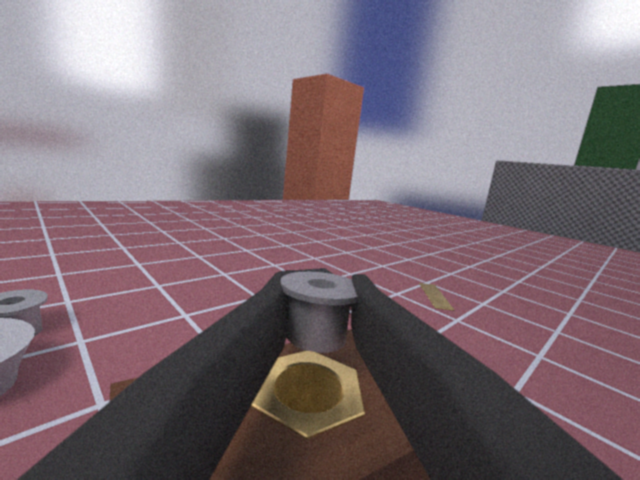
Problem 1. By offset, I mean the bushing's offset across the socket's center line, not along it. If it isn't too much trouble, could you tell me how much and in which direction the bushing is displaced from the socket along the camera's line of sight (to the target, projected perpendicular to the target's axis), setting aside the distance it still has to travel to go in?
7 mm away from the camera
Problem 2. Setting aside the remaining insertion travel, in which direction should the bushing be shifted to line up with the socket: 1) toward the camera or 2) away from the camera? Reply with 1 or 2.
1
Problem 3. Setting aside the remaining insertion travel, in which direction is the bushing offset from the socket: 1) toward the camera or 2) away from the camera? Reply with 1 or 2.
2
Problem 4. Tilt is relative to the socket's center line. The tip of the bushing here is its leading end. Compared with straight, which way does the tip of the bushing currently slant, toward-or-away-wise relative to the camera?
Toward the camera
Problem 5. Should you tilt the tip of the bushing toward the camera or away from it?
away
